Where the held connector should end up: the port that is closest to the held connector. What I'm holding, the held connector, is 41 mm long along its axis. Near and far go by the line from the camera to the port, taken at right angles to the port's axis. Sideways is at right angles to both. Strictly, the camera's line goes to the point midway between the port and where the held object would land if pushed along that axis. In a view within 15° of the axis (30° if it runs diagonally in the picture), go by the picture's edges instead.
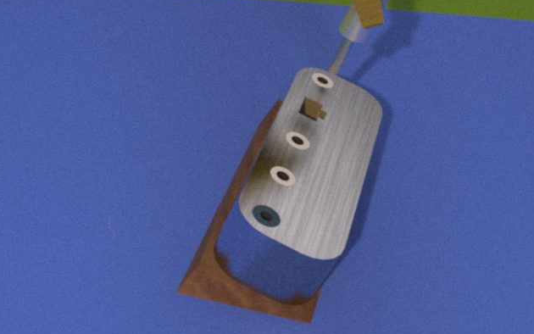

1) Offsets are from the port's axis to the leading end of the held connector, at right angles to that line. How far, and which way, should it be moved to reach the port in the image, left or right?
2 mm left
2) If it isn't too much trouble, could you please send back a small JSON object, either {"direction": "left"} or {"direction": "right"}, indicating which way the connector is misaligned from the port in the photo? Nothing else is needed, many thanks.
{"direction": "right"}
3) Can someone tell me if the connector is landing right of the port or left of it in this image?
It's landing right of it.
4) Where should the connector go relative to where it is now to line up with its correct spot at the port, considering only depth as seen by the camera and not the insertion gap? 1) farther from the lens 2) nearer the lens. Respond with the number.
2
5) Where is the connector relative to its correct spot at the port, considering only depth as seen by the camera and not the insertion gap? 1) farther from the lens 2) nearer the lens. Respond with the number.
1
